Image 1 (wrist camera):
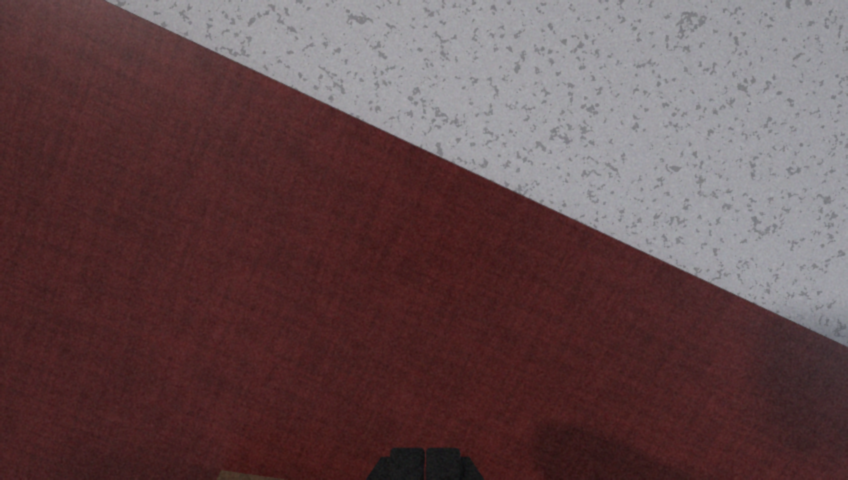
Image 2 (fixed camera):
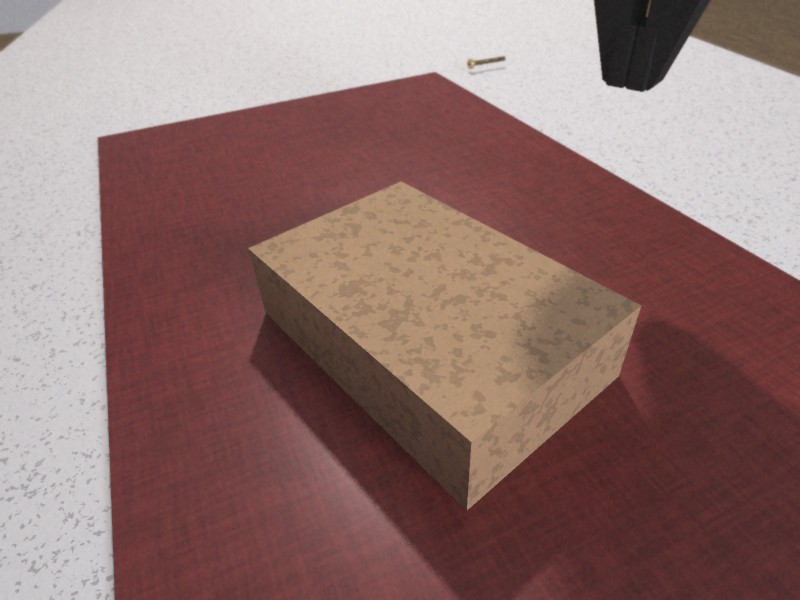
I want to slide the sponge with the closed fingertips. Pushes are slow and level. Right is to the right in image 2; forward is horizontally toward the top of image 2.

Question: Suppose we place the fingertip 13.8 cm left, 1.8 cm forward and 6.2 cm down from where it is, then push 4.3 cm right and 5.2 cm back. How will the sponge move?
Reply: It slides along with almost no turn.
